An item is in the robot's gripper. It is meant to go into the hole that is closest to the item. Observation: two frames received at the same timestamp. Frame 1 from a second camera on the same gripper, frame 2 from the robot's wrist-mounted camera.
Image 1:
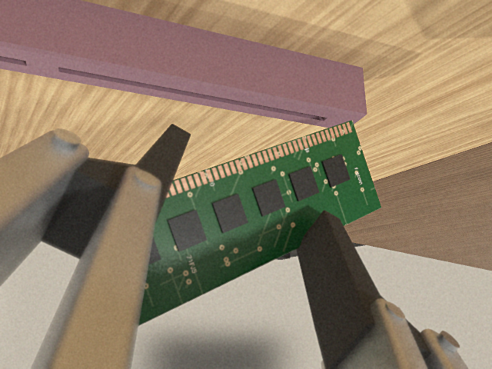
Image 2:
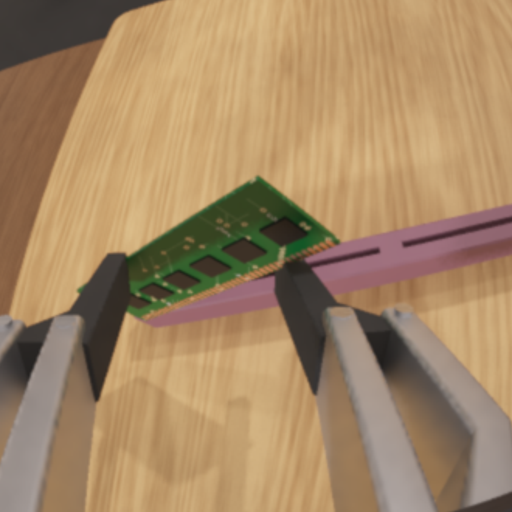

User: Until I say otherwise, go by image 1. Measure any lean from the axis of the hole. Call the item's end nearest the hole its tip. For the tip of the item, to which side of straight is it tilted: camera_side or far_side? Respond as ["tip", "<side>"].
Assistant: ["tip", "camera_side"]

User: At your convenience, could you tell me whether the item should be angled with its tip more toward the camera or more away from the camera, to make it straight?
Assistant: Away

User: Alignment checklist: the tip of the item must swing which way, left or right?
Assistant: right

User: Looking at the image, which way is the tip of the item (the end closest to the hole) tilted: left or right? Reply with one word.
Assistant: left

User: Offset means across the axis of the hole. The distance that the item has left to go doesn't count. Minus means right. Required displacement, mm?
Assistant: 12 mm

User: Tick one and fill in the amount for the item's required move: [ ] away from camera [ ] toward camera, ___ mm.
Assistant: Away from camera, 9 mm

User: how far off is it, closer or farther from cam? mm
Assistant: closer, 9 mm
